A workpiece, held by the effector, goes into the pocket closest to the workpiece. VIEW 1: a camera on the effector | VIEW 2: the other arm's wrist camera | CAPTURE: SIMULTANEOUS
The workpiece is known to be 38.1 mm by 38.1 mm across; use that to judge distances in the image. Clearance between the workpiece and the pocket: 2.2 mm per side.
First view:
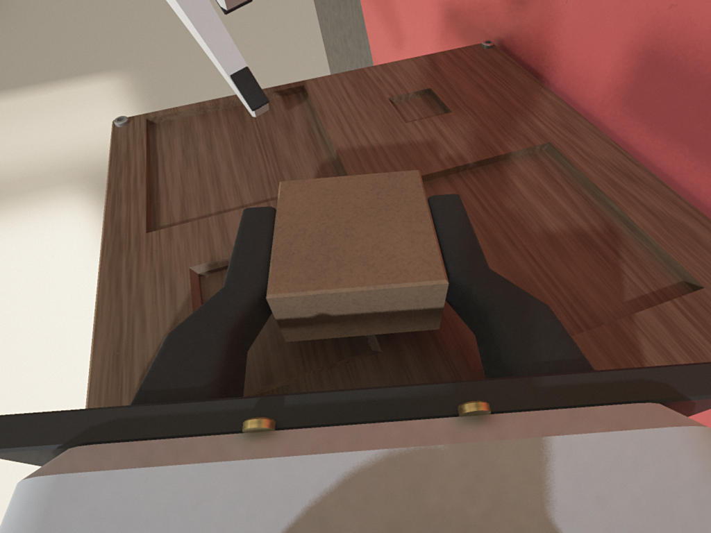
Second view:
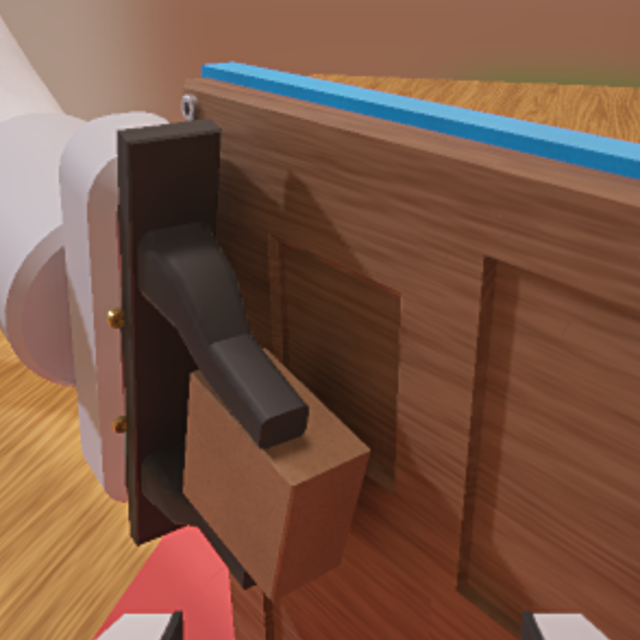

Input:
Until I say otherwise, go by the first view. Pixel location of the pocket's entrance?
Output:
[277, 306]
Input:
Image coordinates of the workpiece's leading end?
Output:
[358, 276]
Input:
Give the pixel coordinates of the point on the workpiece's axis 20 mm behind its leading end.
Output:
[352, 225]
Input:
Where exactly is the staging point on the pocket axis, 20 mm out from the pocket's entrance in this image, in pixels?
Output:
[259, 264]
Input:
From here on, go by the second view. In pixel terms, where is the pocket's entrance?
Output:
[329, 360]
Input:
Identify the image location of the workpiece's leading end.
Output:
[304, 457]
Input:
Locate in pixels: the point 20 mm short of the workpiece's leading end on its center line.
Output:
[232, 489]
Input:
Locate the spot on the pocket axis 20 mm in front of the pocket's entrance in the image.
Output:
[251, 386]
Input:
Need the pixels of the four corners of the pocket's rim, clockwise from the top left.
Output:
[272, 242], [394, 299], [389, 483], [280, 407]
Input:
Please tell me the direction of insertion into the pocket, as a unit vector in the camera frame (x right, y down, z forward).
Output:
[0.79, -0.30, 0.53]
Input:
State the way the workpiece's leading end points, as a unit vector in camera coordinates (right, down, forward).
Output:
[0.76, -0.32, 0.57]
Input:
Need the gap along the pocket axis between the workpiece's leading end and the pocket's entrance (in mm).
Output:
6 mm
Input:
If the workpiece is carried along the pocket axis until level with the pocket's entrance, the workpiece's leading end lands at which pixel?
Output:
[325, 448]
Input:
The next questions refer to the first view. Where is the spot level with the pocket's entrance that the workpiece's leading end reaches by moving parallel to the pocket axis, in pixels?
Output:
[359, 287]
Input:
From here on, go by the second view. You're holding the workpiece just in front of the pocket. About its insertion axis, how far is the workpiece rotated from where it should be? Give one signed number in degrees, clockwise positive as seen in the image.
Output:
+15°
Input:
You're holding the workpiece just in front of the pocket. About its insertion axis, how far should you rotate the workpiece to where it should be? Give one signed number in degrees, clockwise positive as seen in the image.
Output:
-15°
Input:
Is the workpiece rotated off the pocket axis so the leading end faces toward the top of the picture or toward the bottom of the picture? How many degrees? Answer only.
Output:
up, 1 deg
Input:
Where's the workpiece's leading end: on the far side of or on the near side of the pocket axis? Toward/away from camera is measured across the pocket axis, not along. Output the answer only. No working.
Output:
far side
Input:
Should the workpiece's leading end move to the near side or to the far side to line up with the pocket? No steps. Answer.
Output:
near side
